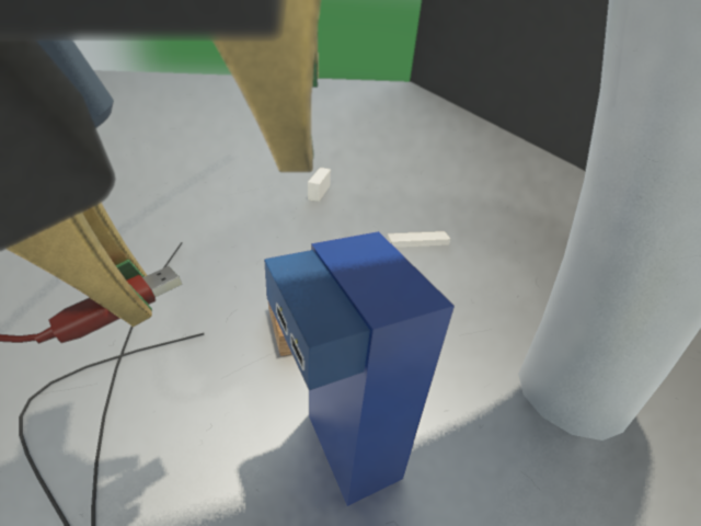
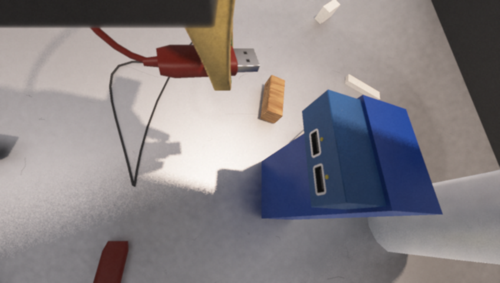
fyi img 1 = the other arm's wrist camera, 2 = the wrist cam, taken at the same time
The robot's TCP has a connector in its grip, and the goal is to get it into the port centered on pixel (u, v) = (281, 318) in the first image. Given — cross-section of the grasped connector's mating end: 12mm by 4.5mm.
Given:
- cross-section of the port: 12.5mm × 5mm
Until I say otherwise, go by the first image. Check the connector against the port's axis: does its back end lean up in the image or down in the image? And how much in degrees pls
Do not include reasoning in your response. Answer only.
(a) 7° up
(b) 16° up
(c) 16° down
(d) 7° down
c
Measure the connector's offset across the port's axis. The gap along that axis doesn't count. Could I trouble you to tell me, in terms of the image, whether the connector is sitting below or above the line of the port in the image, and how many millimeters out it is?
Above, 28 mm
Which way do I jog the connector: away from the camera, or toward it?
toward
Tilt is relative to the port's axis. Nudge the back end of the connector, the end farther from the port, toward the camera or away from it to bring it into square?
Away from it
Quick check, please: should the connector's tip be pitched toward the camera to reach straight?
Yes
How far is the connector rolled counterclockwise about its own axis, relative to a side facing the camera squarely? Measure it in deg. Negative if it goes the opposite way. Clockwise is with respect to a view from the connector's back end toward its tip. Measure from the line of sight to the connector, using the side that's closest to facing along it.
-32
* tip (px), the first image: (176, 274)
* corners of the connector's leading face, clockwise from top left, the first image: (169, 265), (179, 276), (183, 284), (172, 273)
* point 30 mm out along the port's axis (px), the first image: (204, 338)
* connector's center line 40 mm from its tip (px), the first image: (74, 322)
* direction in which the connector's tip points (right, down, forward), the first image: [0.74, -0.44, 0.51]
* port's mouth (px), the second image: (314, 143)
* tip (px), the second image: (256, 60)
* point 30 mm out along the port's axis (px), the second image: (262, 132)
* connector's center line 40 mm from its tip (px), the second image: (174, 61)
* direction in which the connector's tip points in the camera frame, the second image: [0.94, -0.15, 0.32]
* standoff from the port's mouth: 0.035 m
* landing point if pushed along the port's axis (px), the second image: (312, 78)
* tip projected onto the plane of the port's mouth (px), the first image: (256, 259)
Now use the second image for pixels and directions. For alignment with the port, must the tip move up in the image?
no
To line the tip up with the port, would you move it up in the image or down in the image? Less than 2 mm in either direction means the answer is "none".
down
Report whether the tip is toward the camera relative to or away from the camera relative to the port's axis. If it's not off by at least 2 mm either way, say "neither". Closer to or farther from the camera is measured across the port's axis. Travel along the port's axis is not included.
away
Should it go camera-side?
Yes.
